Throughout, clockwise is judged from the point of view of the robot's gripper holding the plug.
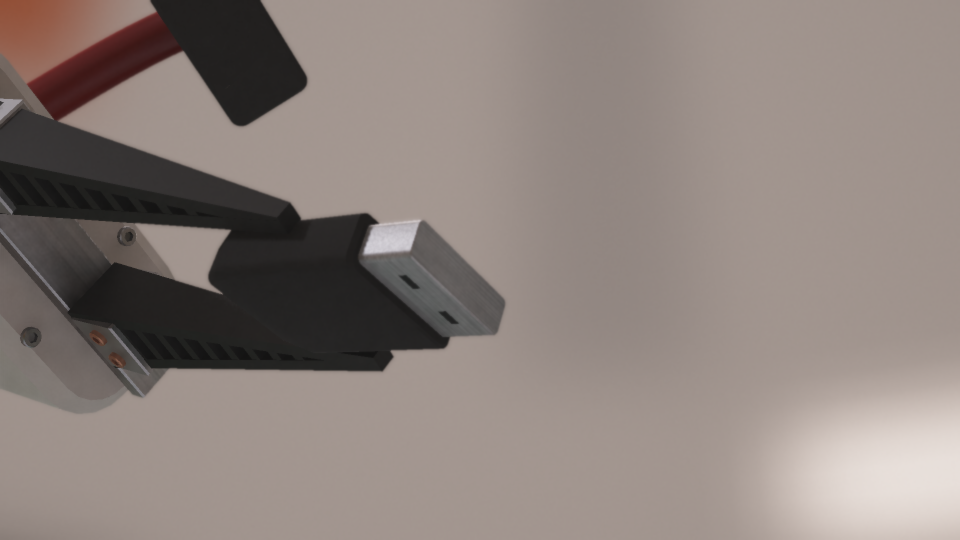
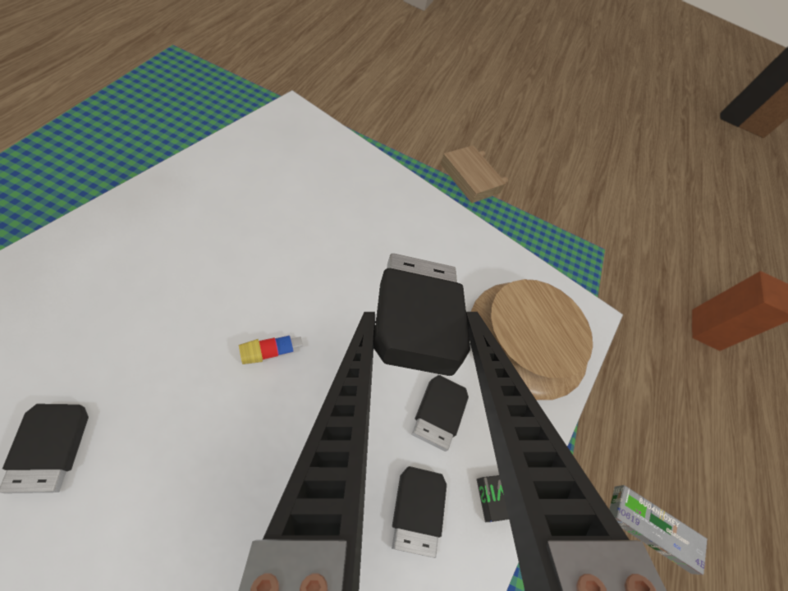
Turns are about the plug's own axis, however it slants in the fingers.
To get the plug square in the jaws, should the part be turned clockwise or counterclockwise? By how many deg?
Counterclockwise, 13.5°
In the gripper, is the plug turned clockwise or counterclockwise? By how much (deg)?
Clockwise, 13.5°
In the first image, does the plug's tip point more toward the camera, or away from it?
Toward
